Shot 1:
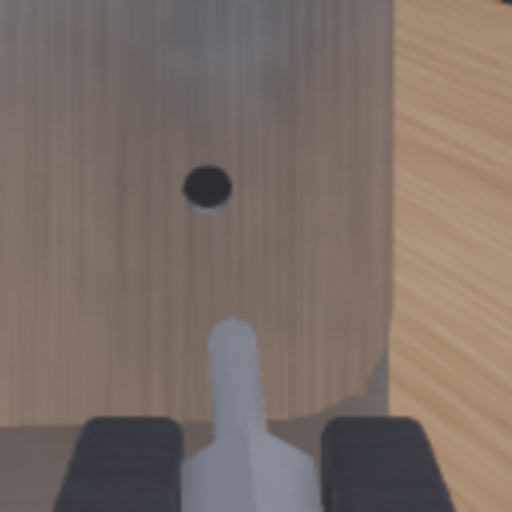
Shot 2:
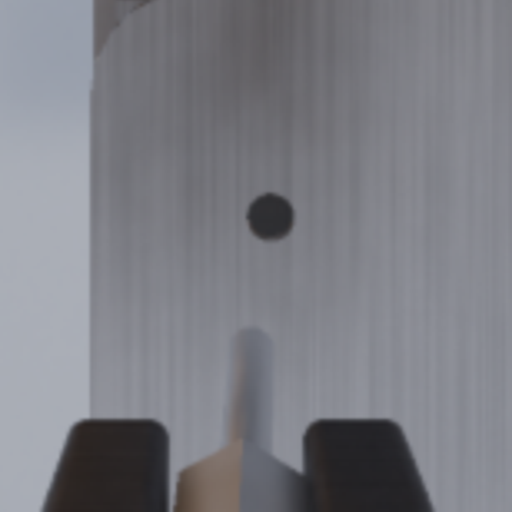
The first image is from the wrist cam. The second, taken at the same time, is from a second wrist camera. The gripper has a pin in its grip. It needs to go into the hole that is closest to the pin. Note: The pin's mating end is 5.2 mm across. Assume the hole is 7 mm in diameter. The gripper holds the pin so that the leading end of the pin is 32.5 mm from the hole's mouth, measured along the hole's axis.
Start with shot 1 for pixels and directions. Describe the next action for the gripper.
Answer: Move the pin 3 mm left and 1 mm toward the camera. Then push it straight in.
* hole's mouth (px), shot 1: (207, 189)
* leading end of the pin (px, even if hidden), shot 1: (231, 338)
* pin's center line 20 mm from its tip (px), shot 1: (244, 468)
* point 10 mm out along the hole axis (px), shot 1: (207, 225)
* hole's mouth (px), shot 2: (270, 217)
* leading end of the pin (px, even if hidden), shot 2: (251, 345)
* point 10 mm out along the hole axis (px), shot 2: (271, 253)
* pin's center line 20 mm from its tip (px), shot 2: (244, 479)
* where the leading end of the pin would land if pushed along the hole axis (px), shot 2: (252, 209)
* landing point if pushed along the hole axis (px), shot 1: (226, 197)
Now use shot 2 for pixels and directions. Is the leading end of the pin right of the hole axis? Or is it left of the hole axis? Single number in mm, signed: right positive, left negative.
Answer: -3
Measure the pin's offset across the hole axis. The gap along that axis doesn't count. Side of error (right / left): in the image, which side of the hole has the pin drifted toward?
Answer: Left
